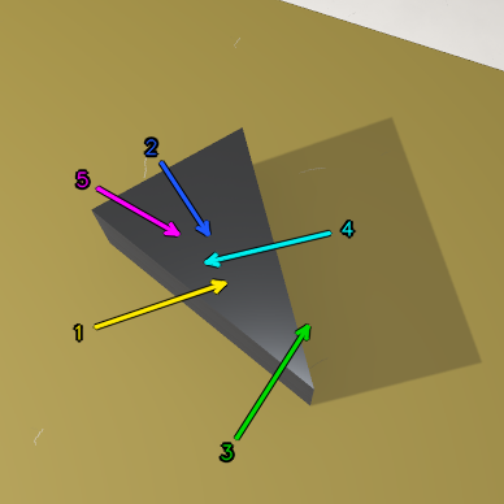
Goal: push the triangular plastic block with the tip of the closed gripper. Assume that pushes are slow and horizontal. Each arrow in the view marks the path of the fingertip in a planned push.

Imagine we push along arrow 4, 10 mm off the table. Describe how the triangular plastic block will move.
It slides along with almost no turn.
